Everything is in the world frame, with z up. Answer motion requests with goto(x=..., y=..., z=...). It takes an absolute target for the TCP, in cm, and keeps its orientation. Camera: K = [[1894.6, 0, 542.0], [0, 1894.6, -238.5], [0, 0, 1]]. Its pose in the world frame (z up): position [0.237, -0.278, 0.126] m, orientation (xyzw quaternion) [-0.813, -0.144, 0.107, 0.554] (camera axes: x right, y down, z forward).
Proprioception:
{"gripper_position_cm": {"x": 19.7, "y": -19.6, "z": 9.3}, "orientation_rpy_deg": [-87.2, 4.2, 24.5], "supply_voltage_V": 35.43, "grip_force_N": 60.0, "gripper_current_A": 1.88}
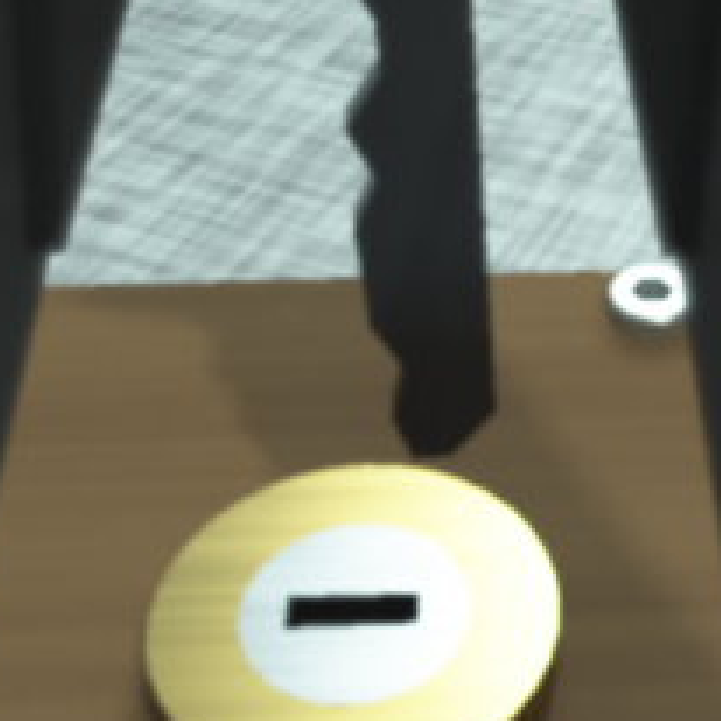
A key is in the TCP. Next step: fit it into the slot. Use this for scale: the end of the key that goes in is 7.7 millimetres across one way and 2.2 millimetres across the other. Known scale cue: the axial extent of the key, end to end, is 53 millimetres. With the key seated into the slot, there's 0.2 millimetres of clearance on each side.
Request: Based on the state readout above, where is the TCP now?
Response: {"x": 19.7, "y": -19.6, "z": 9.3}
